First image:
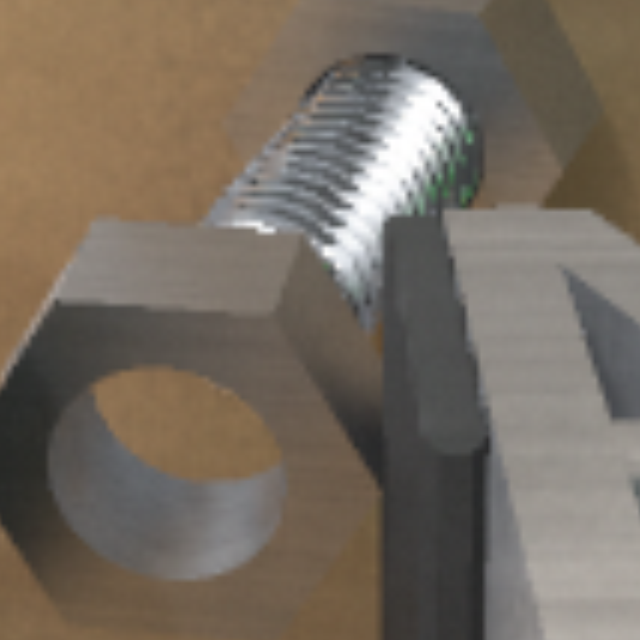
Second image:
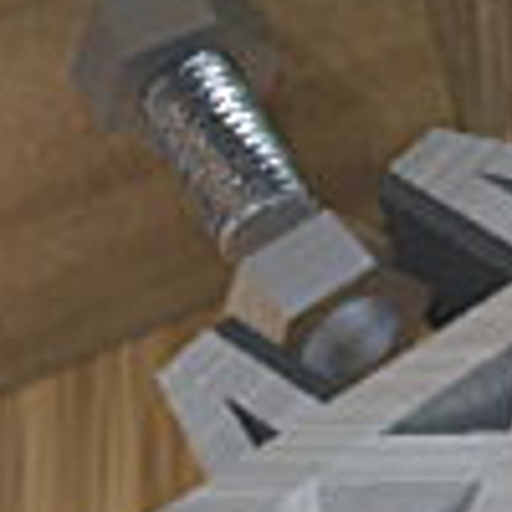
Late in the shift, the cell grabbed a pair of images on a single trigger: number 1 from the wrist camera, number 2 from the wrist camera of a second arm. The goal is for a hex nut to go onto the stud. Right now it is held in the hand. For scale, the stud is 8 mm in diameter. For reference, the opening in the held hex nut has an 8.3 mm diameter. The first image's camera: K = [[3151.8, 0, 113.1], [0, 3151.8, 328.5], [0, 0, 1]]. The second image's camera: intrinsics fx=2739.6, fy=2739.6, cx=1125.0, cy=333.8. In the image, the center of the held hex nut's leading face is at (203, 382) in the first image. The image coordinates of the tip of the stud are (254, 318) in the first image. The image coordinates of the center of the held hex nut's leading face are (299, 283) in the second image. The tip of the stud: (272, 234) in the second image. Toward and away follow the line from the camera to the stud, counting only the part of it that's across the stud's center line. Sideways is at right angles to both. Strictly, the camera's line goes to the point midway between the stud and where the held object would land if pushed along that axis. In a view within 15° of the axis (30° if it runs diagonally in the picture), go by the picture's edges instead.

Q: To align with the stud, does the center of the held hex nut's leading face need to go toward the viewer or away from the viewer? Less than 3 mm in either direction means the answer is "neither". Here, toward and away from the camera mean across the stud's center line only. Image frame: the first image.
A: neither
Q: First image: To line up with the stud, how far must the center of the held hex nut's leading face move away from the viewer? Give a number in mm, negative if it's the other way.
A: 0.0
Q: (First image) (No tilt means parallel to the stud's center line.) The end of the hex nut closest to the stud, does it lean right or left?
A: It leans left.
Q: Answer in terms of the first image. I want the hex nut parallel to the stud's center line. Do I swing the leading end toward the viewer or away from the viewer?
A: Toward
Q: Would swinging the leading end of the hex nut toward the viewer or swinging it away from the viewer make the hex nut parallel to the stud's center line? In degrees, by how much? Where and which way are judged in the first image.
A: 7° toward
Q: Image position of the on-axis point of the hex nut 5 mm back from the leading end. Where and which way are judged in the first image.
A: (176, 450)
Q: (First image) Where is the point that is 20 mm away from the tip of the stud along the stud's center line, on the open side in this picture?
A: (35, 595)
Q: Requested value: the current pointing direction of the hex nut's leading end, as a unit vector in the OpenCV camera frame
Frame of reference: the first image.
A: [0.21, -0.45, 0.87]
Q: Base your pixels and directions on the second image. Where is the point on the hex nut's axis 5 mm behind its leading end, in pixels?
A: (337, 325)
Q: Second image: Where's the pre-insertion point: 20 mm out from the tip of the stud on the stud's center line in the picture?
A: (380, 430)
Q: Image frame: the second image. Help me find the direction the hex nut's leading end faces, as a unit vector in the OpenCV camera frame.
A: [-0.68, -0.62, 0.39]
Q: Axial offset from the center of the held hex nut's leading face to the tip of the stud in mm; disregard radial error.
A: 5.2 mm
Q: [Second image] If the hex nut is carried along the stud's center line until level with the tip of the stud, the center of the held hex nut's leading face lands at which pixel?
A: (272, 234)
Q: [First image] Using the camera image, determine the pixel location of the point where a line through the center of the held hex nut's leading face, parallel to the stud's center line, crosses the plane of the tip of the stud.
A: (254, 318)
